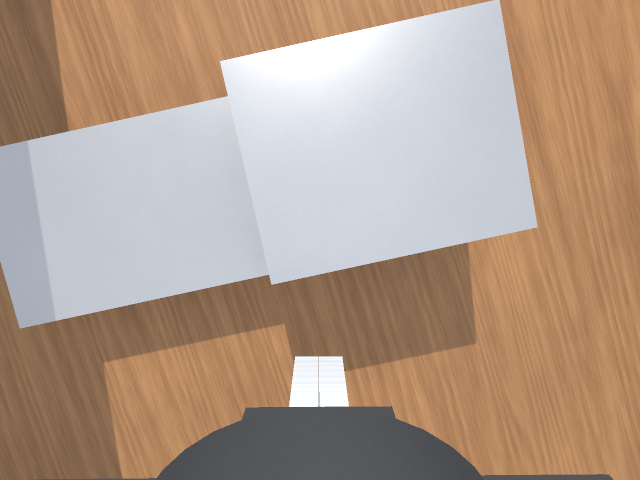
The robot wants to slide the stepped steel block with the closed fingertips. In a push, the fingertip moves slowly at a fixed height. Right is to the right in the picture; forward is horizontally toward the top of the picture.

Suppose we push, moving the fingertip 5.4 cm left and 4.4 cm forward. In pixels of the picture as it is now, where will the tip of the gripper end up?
(157, 241)

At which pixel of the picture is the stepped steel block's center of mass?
(278, 182)

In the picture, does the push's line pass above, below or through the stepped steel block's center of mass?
Below it

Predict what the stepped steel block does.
It slides, and turns clockwise by about 15° (seen from above).

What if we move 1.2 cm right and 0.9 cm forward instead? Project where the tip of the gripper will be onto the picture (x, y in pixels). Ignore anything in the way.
(353, 342)

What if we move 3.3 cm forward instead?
(318, 274)

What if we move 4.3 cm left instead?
(195, 369)
